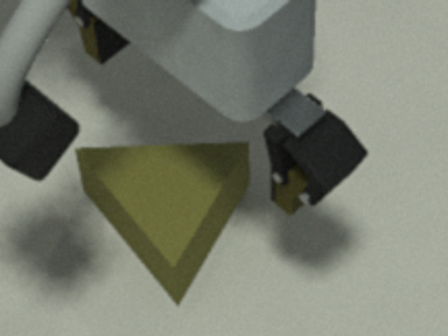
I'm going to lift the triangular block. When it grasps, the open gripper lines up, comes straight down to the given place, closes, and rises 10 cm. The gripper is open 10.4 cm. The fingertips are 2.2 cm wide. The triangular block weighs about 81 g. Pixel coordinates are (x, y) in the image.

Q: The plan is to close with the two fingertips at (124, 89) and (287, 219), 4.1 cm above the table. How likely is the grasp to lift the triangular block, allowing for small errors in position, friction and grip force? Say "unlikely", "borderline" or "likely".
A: unlikely
